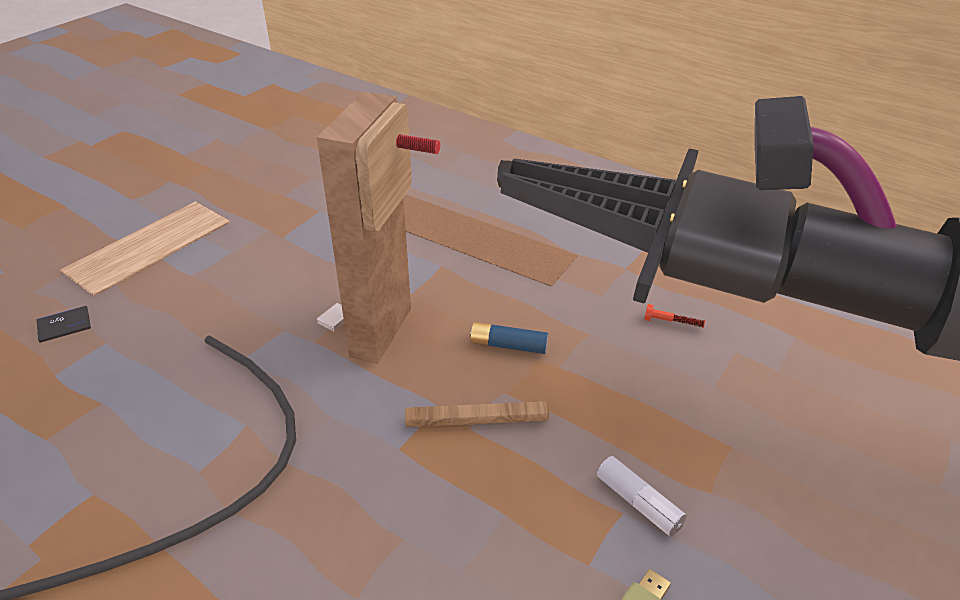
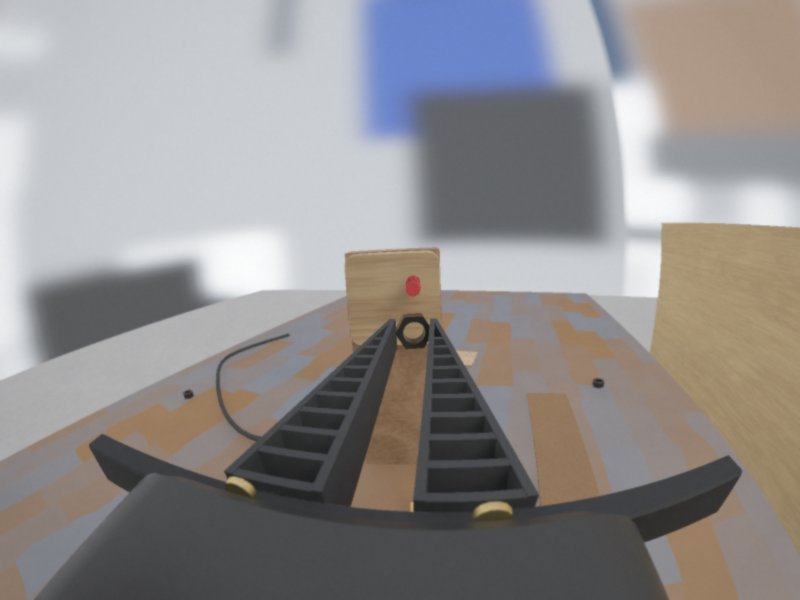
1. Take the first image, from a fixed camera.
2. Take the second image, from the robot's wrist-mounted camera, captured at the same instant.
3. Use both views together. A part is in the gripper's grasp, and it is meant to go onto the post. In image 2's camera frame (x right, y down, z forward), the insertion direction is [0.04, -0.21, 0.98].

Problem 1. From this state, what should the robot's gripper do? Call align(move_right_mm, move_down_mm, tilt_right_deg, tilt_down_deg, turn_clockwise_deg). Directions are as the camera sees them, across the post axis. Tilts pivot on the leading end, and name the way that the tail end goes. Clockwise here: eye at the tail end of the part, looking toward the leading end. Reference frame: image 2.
align(-0.2, -9.7, -5, 3, 0)

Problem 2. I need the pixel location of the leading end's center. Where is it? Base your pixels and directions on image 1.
(499, 173)

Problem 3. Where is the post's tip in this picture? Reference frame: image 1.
(438, 147)

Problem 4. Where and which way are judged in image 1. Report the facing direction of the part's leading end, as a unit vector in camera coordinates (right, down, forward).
[-0.97, -0.11, 0.20]

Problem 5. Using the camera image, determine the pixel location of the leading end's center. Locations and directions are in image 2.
(412, 328)

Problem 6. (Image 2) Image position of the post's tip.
(412, 289)

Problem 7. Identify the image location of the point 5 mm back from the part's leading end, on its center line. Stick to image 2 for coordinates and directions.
(413, 331)

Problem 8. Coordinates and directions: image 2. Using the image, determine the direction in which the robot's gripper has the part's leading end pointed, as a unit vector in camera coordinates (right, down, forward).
[-0.04, -0.16, 0.99]

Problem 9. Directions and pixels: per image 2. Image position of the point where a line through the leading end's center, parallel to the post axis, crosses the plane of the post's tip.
(413, 307)

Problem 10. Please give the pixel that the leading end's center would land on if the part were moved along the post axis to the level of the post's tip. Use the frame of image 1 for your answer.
(438, 163)
